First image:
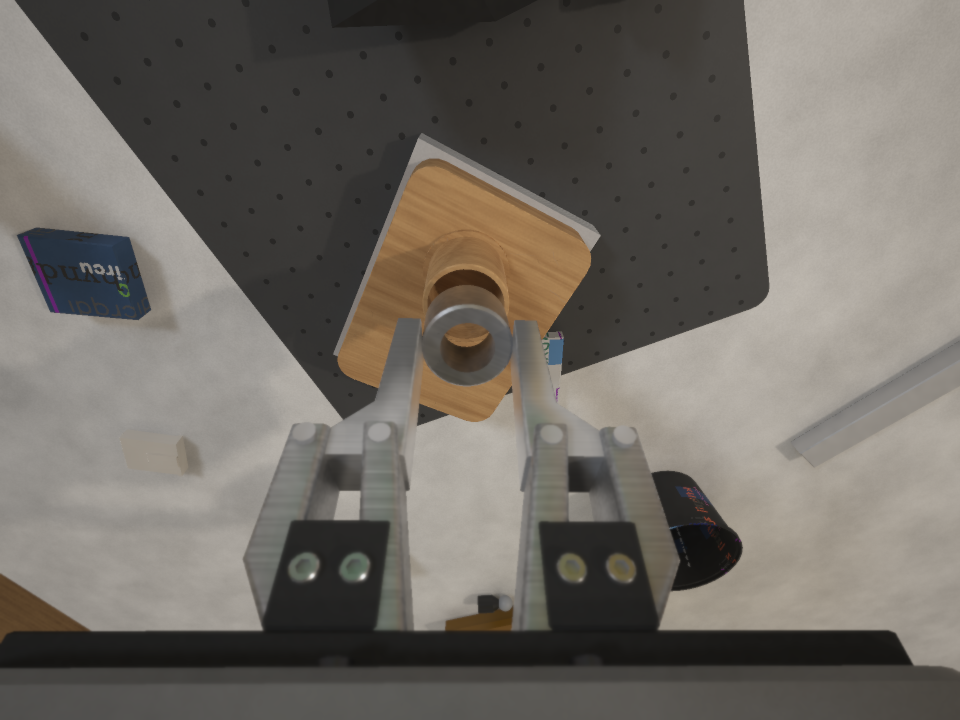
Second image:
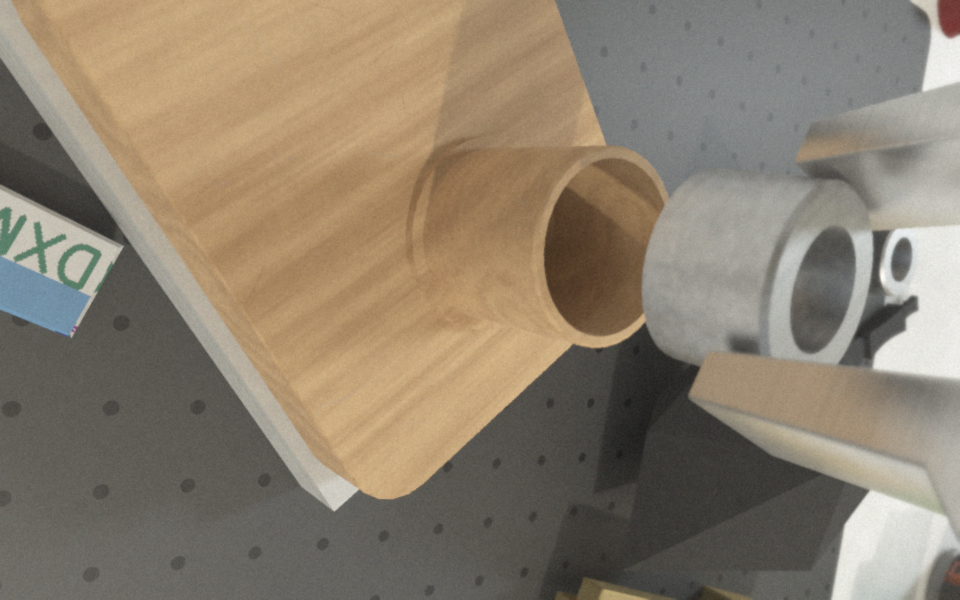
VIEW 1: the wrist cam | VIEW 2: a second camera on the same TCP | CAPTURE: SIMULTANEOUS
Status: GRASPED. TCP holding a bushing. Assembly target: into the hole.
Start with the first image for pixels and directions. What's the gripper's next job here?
Tilt the bushing's tail end 5° further from the camera, pivoting on its leading end. Move the bushing 1.3 mm further from the camera. Then guide it straight in.
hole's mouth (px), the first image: (465, 305)
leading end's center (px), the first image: (466, 324)
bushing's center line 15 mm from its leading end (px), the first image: (467, 346)
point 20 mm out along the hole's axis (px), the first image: (465, 335)
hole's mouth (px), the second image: (610, 248)
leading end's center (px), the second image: (703, 265)
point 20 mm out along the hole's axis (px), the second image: (729, 263)
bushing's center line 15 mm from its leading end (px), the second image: (815, 288)
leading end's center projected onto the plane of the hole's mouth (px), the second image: (615, 254)
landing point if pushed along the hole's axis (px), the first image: (466, 302)
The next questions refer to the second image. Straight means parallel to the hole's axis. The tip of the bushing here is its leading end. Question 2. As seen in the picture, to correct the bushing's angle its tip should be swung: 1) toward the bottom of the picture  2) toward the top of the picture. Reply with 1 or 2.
1
